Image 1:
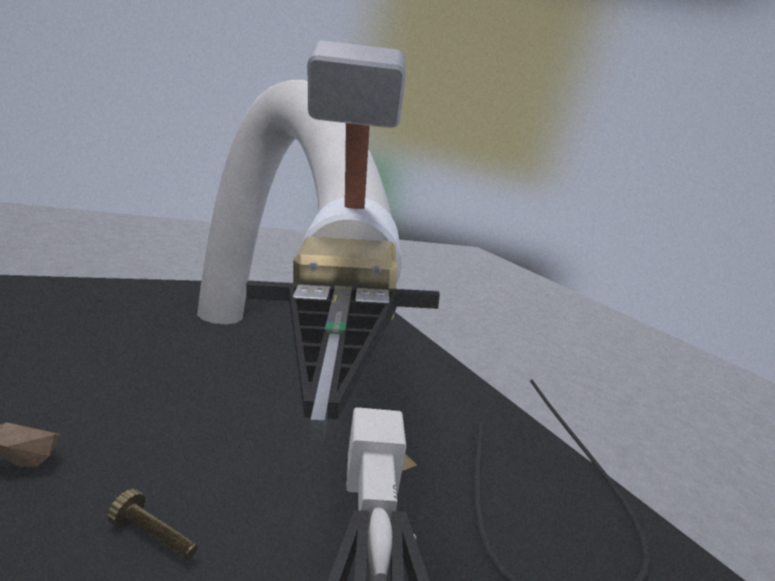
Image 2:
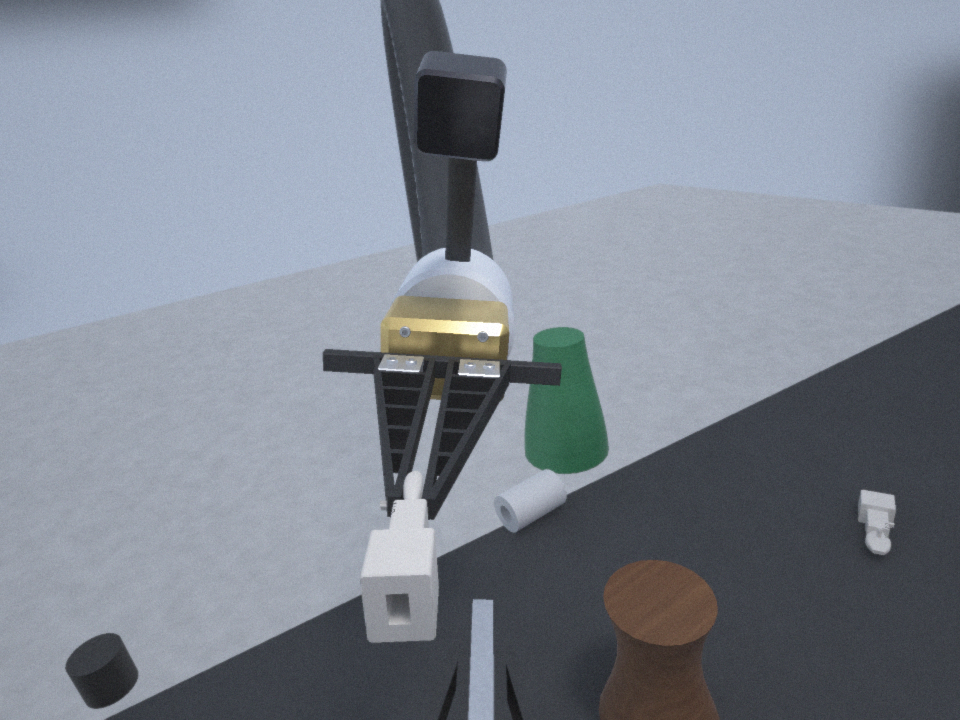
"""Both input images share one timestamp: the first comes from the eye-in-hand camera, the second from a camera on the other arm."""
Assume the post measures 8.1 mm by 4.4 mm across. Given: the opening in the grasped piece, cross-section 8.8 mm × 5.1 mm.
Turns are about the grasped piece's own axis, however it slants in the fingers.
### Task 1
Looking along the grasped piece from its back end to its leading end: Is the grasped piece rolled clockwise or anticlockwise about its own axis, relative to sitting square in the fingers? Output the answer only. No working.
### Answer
Clockwise
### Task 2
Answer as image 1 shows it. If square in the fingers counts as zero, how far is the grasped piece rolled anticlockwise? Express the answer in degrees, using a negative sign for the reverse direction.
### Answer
-5
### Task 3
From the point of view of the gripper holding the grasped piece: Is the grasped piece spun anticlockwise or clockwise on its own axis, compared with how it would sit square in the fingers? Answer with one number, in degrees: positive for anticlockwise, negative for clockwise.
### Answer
-5
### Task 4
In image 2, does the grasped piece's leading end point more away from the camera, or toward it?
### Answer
Toward
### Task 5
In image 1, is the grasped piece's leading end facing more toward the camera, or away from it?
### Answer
Away
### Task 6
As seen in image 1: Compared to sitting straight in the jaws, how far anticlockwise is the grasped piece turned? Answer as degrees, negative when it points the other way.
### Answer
-5
